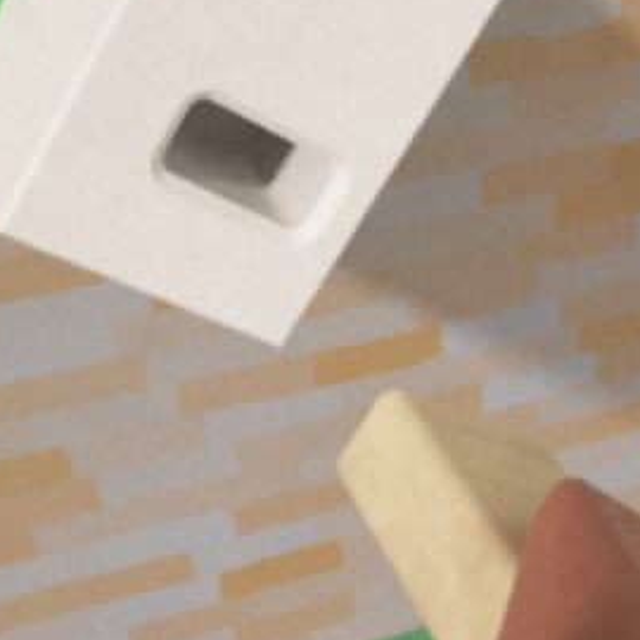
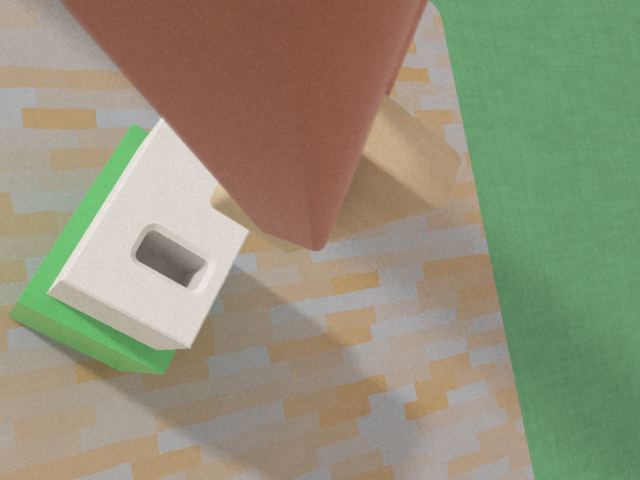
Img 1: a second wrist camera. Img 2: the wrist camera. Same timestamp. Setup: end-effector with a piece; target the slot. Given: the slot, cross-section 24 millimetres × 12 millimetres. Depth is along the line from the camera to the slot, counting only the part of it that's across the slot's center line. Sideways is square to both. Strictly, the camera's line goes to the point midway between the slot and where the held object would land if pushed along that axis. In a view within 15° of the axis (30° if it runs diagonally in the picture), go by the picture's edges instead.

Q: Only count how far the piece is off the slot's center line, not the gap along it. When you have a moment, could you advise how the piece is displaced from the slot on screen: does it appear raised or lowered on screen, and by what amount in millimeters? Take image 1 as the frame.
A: Raised, 1 mm
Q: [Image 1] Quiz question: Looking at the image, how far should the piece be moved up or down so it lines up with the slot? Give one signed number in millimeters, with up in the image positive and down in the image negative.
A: -1 mm
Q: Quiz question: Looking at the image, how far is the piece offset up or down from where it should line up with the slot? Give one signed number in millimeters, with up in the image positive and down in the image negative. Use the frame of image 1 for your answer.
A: +1 mm
